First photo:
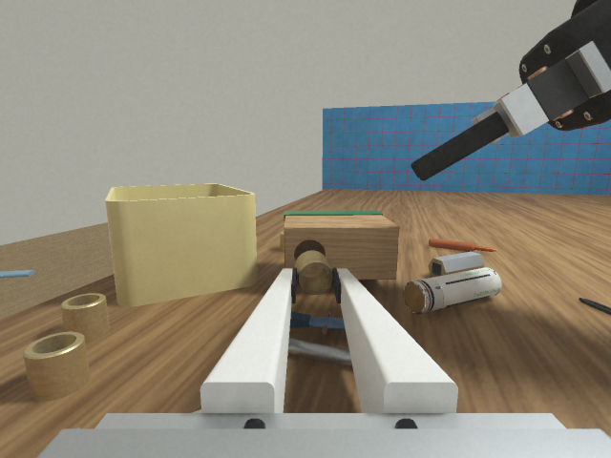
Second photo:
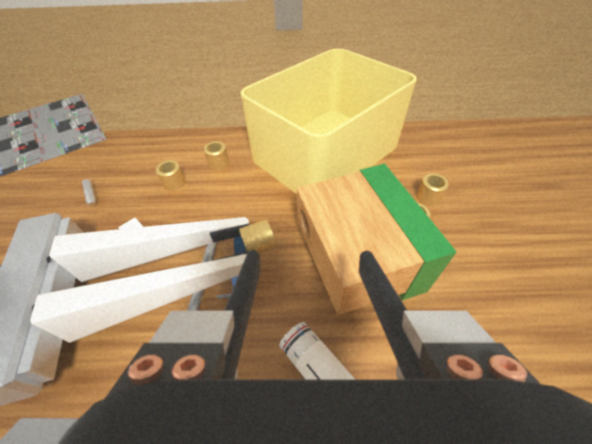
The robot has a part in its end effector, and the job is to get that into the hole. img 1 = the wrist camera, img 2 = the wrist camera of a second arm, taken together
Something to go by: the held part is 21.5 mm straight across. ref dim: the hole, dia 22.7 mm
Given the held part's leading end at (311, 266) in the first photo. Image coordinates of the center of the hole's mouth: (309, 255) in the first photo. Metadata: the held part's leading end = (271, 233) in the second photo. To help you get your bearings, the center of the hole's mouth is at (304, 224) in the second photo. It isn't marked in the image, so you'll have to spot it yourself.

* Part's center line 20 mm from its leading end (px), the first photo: (315, 278)
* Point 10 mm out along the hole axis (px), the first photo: (310, 259)
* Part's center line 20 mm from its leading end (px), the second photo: (244, 243)
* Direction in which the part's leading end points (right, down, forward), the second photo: [0.92, -0.34, 0.19]
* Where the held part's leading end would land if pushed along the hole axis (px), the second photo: (304, 224)
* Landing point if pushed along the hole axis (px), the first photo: (309, 255)

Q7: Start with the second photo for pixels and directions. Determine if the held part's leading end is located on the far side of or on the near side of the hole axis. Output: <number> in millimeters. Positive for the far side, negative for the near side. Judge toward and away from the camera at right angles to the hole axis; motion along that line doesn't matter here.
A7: +0.3

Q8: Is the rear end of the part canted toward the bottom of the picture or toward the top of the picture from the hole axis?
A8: Down

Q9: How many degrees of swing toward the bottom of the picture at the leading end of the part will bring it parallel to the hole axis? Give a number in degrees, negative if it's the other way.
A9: +5.1

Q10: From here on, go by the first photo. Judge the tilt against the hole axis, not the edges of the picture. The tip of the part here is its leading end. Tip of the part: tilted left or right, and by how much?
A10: Left by 3.7°

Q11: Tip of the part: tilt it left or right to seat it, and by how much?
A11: Right by 3.7°

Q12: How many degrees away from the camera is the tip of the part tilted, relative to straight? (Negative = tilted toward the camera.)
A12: -3.5°

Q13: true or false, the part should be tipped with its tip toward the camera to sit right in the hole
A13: false
